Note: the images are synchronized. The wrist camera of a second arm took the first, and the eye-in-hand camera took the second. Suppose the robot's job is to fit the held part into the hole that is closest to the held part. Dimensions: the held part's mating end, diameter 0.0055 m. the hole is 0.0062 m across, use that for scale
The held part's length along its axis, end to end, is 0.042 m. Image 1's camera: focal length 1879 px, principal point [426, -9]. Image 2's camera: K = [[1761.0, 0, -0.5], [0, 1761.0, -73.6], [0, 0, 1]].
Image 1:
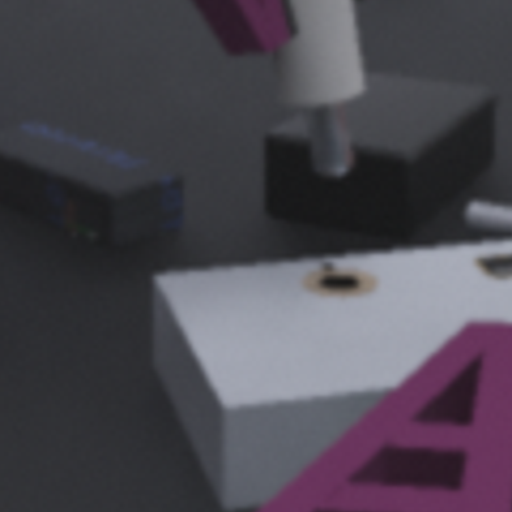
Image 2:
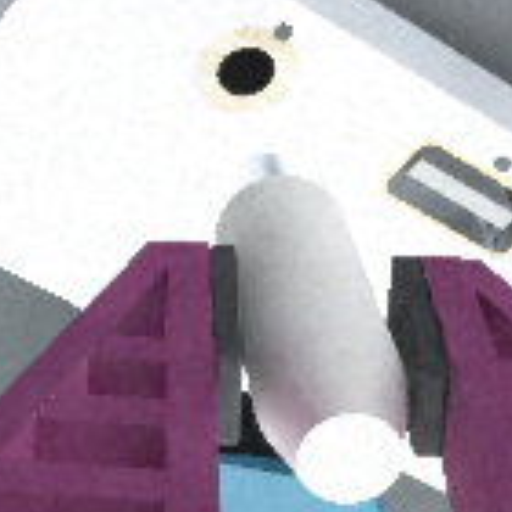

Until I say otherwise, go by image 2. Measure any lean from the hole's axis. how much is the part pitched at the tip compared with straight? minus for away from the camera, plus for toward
-10°
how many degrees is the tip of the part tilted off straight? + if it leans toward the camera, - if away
-10°
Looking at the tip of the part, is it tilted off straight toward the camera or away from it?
Away
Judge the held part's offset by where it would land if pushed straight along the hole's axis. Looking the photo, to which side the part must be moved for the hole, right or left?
Right
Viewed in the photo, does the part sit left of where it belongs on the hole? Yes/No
Yes
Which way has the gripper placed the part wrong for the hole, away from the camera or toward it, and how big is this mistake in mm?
Toward the camera, 0.7 mm.
